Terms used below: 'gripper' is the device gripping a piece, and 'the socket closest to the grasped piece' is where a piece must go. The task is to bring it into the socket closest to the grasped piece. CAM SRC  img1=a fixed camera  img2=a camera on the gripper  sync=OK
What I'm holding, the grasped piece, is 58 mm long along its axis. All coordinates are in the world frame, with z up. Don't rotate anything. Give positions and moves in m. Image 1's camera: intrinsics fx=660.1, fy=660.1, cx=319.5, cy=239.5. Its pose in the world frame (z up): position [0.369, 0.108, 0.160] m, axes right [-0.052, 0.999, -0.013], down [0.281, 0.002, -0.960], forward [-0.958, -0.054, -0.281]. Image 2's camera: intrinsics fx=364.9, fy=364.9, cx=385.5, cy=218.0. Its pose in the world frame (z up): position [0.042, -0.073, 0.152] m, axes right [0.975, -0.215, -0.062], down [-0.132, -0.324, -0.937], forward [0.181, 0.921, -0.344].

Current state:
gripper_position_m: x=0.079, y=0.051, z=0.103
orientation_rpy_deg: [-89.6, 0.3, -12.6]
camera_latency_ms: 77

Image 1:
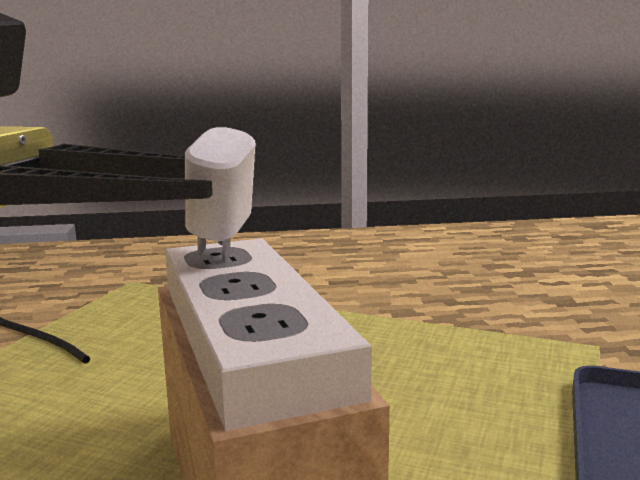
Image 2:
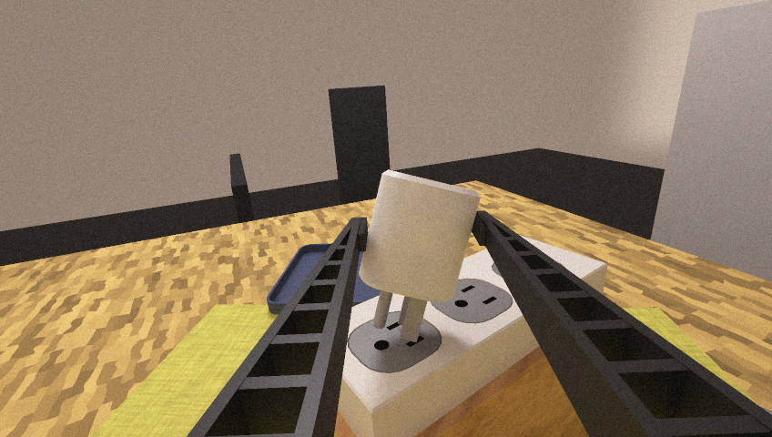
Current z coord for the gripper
0.103 m
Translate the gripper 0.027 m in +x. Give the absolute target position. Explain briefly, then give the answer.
Now at x=0.079, y=0.051, z=0.103
Move by x=0.027, y=0.000, z=0.000
x: 0.079 + 0.027 = 0.106
y: 0.051 + 0.000 = 0.051
z: 0.103 + 0.000 = 0.103
Answer: x=0.106, y=0.051, z=0.103
